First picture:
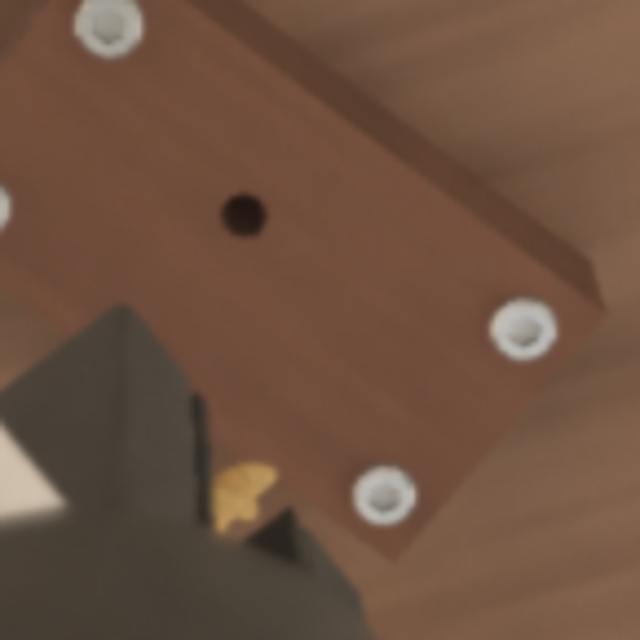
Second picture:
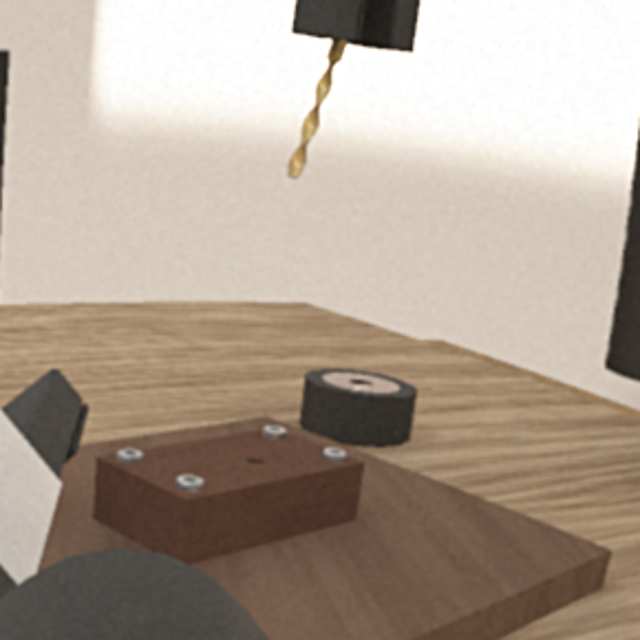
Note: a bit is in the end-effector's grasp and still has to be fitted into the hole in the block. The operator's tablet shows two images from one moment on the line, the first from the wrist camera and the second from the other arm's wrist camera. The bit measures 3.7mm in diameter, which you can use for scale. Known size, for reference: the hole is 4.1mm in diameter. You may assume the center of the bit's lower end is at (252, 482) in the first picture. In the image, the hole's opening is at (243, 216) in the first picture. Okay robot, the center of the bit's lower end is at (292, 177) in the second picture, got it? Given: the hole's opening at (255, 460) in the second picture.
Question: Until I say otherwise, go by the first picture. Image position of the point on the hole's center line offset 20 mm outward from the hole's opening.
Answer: (237, 287)
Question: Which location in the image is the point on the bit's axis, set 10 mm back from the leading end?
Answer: (220, 511)
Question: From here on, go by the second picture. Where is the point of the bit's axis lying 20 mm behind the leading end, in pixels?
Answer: (321, 95)
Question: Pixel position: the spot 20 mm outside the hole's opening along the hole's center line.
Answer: (264, 379)
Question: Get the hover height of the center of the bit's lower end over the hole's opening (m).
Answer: 0.067
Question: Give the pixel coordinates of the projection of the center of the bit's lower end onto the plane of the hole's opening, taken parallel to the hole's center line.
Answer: (262, 465)
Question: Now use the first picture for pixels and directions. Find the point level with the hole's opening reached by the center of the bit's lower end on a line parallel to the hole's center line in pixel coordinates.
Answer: (270, 193)
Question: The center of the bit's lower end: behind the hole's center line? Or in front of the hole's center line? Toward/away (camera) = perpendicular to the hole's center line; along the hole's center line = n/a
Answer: In front
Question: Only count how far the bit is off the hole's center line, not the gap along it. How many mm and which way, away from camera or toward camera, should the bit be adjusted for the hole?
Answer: 2 mm away from the camera.
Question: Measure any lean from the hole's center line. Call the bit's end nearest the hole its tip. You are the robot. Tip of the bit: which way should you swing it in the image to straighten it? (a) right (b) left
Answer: b
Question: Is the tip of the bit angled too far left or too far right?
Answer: Too far right
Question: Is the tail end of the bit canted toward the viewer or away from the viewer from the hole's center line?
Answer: Toward
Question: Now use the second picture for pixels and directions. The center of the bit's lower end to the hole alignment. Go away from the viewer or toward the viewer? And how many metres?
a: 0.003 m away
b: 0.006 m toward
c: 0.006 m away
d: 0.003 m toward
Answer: a
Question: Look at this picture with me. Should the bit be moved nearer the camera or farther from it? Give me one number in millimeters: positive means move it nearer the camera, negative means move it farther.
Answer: -3 mm
